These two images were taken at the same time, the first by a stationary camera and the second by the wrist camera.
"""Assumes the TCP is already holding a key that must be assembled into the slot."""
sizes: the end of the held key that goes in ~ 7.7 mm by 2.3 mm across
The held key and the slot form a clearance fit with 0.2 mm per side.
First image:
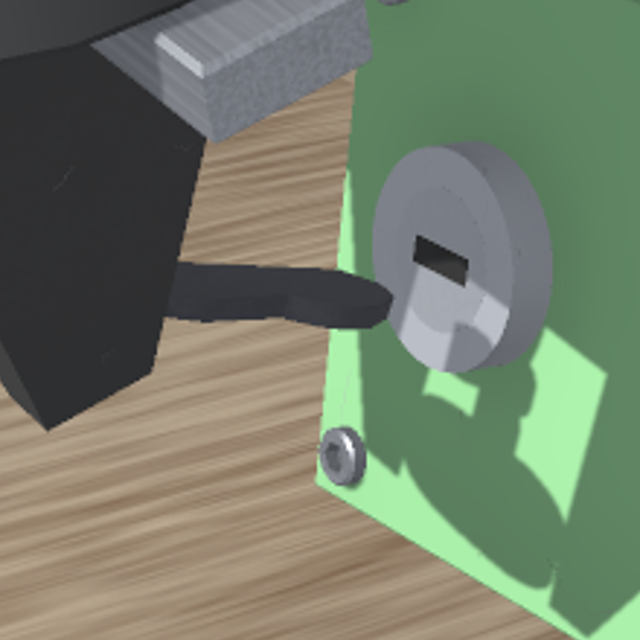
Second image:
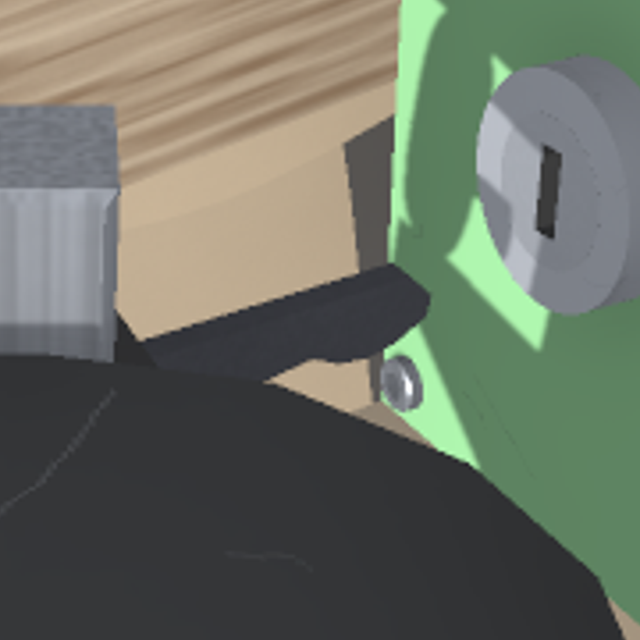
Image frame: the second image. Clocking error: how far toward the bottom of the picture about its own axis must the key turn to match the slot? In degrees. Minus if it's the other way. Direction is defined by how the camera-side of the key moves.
-9
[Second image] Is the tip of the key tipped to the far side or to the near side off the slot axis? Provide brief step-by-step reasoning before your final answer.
Tip at (420,298)
20 mm back along its center line: (229,360)
If it were straight, that would be at (209,355)
The difference has a component of 14.6 px to the near side
At about 4.85 px/mm, that's 14.6 / 4.85 = 3.0 mm
Its rear end leans asin(3.0 / 20) = 9° that way, so its tip points to the far side
=> far side
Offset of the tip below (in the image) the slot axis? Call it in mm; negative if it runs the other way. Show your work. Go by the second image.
Tip at (420,298), slot at (548,192)
Gap along the axis ≈ 12.1 mm
Pushed straight in, it lands at (540,266)
Its miss has a component of 69.1 px toward the bottom of the picture
Scale that way ≈ 11.66 px/mm
Offset = 69.1 / 11.66 = 5.9 mm
=> +5.9
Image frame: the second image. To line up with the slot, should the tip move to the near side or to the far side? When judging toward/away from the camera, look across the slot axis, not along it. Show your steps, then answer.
The second image: tip at (420,298), slot at (548,192)
The first image: tip at (384,301), slot at (440,260)
Let g be the gap along the axis, d the offset away from the second image's camera, and s the offset downward in the second image
s ≈ 5.9 mm
In the second image it looks 12.1 mm out along the axis: 0.83 g + 0.56 d - 0.01 s = 12.1
In the first image it looks 2.9 mm across the axis (down is positive): 0.99 d - 0.15 s = 2.9
Solving: g = 12.1 mm, d = 3.8 mm
=> near side
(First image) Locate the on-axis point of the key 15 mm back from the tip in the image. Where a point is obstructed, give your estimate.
(249,296)
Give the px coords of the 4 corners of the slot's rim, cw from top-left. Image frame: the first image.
(416,233), (469,259), (465,287), (413,261)
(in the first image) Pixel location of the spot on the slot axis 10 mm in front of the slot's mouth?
(356,273)
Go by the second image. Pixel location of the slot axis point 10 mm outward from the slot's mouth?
(447,218)
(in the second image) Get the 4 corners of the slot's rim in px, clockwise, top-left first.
(543,142), (562,154), (553,242), (534,229)
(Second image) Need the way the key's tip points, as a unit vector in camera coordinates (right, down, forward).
[0.86, -0.29, 0.43]
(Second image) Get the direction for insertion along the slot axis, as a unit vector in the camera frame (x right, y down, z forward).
[0.92, -0.26, 0.29]
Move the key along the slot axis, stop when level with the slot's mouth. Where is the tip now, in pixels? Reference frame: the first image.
(487,285)
